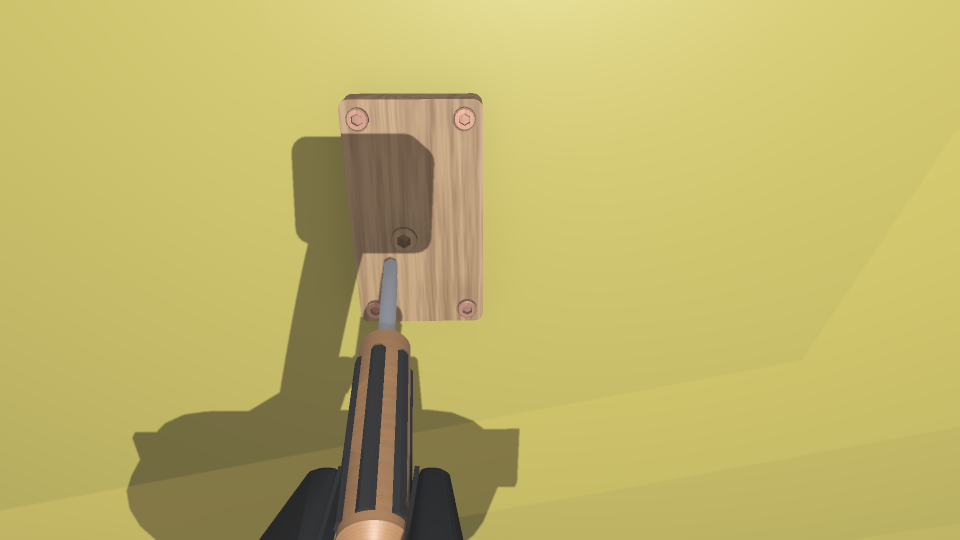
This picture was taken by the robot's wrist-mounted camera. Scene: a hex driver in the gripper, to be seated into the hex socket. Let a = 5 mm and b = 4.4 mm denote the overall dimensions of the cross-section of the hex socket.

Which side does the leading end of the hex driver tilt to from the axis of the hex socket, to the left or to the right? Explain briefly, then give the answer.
Leading end at [391, 264]
50 mm back along its center line: [384, 368]
If it were straight, that would be at [367, 357]
The difference has a component of 18.3 px to the right
At about 4.14 px/mm, that's 18.3 / 4.14 = 4.4 mm
Its tail end leans asin(4.4 / 50) = 5° that way, so its leading end points to the left
So: left

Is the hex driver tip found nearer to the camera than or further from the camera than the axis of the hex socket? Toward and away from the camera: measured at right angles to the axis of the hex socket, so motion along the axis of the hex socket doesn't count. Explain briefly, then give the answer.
Leading end at [391, 264], hex socket at [403, 241]
Gap along the axis ≈ 6.8 mm
Pushed straight in, it lands at [393, 255]
Its miss has a component of 15.8 px further from the camera
Scale that way ≈ 2.75 px/mm
Offset = 15.8 / 2.75 = 5.7 mm
So: further

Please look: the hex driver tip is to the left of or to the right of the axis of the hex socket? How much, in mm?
left, 2.2 mm

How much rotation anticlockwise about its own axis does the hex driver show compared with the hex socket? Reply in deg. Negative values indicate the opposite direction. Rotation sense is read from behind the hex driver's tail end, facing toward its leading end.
0

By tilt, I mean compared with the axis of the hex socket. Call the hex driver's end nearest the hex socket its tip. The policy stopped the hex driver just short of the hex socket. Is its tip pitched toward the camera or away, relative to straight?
Its tip is pitched toward the camera.

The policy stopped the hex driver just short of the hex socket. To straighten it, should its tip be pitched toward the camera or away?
Its tip should be pitched away from the camera.
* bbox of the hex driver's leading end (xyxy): [384, 258, 397, 270]
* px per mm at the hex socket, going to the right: 3.1
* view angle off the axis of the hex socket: 25 degrees
